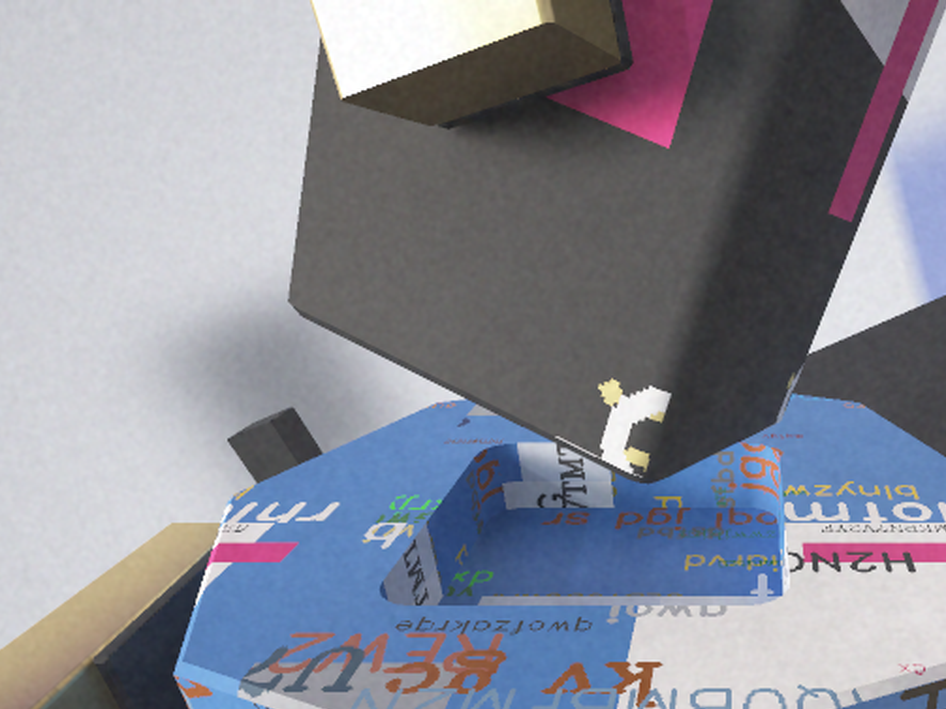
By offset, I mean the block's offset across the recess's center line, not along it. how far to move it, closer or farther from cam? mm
farther, 3.4 mm
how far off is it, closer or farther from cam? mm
closer, 3.4 mm
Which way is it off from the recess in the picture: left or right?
Left
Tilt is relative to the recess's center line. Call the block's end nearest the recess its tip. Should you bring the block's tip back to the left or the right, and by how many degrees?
The right, 21°
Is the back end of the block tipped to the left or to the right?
right
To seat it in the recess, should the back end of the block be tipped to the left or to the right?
left
